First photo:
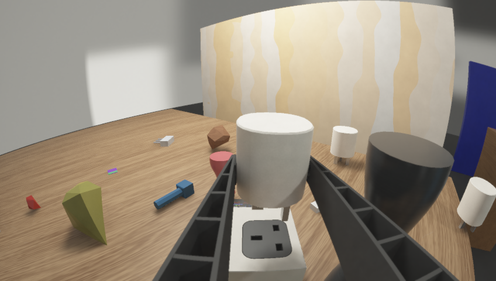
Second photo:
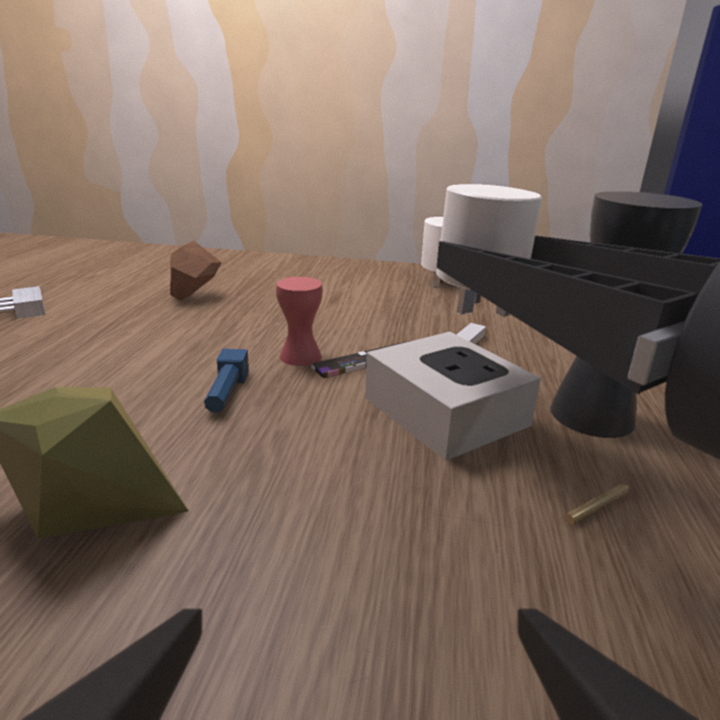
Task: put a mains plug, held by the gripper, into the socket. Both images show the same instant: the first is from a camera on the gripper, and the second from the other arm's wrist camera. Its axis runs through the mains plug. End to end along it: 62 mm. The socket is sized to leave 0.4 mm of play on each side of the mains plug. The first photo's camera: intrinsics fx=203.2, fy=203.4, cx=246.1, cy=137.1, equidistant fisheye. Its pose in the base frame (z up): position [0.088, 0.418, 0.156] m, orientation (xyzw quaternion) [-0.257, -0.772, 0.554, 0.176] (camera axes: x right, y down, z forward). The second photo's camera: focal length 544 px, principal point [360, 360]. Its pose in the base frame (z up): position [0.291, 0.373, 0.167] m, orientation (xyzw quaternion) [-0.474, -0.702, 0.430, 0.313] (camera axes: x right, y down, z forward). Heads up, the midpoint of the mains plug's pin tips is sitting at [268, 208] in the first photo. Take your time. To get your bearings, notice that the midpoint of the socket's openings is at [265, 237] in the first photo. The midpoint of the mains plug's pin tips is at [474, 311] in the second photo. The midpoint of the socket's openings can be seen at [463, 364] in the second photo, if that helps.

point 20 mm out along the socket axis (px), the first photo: [267, 219]
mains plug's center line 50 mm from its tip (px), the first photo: [273, 141]
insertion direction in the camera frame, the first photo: [0.01, 0.95, 0.32]
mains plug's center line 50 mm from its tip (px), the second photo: [489, 216]
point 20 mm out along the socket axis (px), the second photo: [467, 332]
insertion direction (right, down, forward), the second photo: [-0.03, 0.90, 0.44]
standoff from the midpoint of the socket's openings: 33.7 mm
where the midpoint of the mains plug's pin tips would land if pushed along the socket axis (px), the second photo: [467, 367]
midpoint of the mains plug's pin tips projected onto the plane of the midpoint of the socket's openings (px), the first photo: [266, 240]
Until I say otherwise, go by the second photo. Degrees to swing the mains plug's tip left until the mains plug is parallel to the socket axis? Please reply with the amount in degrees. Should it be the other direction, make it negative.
-1
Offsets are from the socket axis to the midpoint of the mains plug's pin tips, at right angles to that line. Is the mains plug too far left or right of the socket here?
right
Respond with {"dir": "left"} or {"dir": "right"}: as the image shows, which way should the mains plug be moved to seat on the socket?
{"dir": "left"}
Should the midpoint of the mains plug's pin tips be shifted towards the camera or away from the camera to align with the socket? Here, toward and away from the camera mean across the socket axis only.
away
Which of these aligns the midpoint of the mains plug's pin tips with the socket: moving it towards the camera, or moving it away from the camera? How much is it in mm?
away, 2.4 mm
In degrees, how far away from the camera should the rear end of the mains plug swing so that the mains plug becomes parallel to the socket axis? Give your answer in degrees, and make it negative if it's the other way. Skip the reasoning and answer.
-1
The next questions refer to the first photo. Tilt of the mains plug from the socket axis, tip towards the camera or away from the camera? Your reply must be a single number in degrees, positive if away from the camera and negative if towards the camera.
0
